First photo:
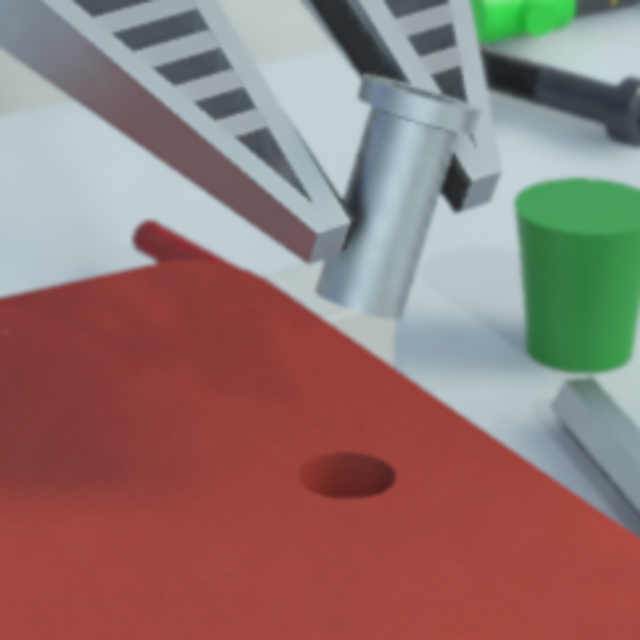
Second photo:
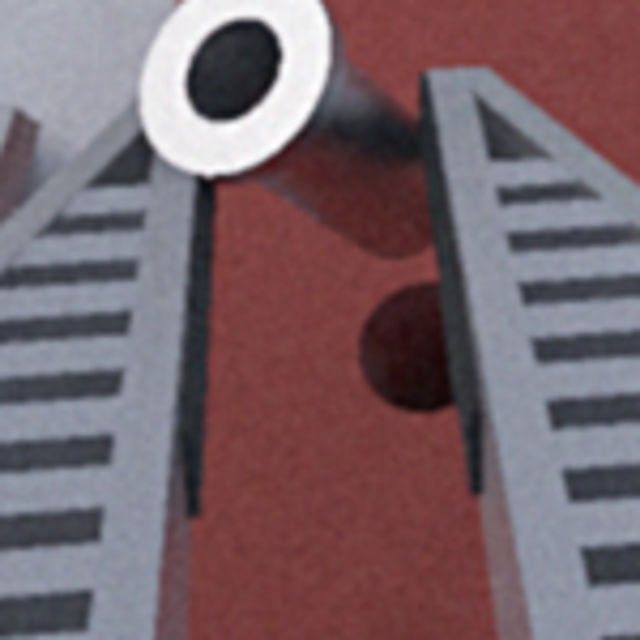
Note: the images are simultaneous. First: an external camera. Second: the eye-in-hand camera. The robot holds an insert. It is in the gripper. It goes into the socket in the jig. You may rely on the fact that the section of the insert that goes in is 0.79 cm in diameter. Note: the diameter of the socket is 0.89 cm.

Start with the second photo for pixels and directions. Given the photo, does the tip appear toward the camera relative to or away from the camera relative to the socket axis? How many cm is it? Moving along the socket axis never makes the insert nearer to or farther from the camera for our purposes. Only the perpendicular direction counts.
Away, 0.2 cm
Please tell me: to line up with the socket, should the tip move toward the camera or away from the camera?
Toward
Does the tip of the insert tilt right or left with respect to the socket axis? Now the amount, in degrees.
Right, 21 degrees
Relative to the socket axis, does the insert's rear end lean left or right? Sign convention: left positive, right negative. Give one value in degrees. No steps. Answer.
21
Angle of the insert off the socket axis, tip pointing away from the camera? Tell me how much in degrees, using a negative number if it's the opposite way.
1
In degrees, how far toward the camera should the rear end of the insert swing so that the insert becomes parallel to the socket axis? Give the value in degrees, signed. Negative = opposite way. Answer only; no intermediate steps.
-1
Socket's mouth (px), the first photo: x=346, y=475
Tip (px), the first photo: x=358, y=304
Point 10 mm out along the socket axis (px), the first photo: x=349, y=372
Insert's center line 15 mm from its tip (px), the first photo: x=409, y=138
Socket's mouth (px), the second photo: x=425, y=346
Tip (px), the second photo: x=402, y=193
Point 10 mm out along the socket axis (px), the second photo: x=409, y=279
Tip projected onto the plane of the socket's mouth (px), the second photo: x=431, y=318
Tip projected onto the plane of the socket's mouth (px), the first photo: x=353, y=485
